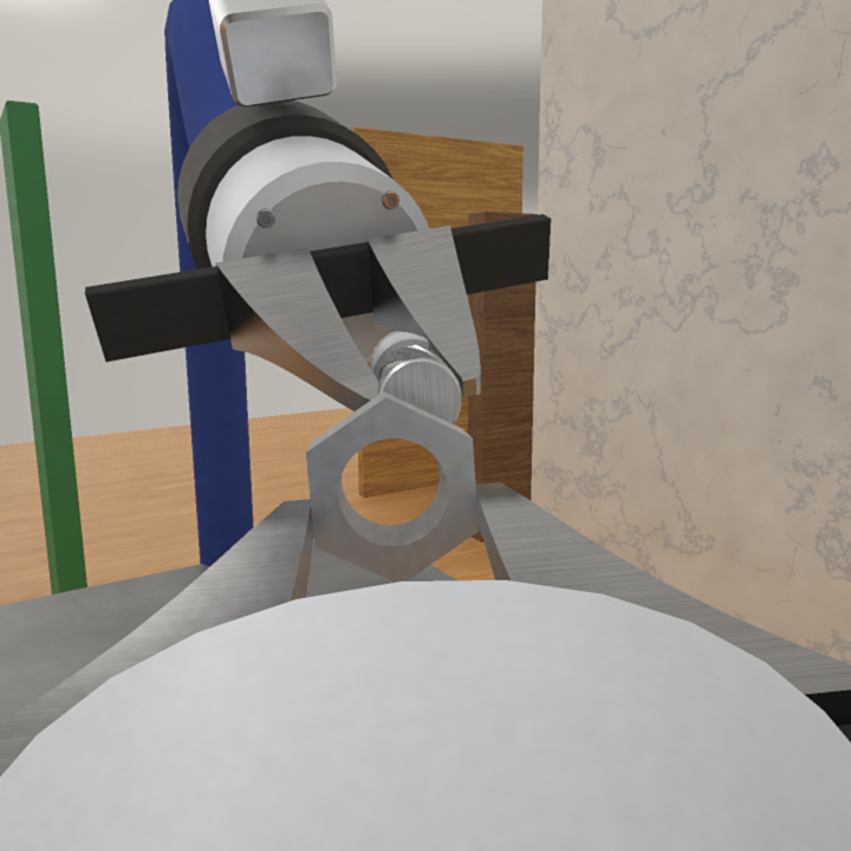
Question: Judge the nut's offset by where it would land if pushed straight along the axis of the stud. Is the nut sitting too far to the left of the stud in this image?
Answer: Yes
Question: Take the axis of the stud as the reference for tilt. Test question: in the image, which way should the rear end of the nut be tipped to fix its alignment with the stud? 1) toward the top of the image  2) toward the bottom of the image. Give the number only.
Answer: 2
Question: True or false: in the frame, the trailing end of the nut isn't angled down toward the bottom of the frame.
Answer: True
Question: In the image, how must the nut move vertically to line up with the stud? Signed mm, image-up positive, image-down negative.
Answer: +12 mm
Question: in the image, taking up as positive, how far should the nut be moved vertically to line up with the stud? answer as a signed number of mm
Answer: +12 mm
